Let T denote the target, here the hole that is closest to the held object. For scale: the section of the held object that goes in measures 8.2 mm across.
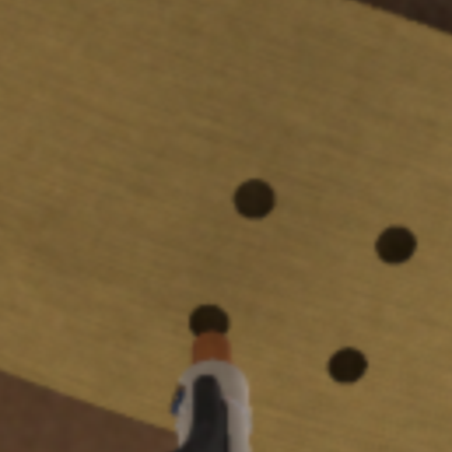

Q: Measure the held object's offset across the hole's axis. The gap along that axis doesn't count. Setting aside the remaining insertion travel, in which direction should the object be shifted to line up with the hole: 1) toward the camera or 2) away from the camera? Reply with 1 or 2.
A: 2

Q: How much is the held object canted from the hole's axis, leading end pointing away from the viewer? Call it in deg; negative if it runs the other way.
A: -6.9

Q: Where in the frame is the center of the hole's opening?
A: [209, 323]

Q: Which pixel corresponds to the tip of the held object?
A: [211, 347]

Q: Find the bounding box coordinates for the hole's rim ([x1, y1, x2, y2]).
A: [188, 303, 229, 341]

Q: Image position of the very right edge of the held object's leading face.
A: [230, 349]

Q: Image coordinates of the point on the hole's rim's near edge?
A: [210, 304]

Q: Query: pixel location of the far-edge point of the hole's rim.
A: [207, 341]

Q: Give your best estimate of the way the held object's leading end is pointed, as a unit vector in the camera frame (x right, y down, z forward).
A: [-0.01, -0.14, 0.99]

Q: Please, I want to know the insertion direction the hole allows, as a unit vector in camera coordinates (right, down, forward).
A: [0.04, -0.01, 1.00]

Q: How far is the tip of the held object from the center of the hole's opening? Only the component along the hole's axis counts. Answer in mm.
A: 18.6 mm

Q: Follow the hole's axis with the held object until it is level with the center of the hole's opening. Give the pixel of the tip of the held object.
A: [214, 318]
